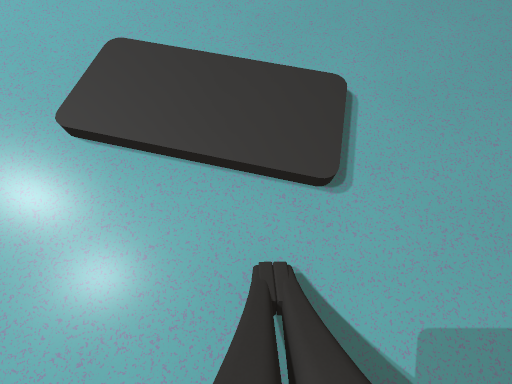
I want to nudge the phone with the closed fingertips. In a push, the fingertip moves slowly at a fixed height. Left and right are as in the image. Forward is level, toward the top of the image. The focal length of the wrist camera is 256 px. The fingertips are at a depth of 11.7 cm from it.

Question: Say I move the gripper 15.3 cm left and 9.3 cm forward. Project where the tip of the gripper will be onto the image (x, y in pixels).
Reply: [14, 107]

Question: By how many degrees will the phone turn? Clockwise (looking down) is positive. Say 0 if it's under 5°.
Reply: 0
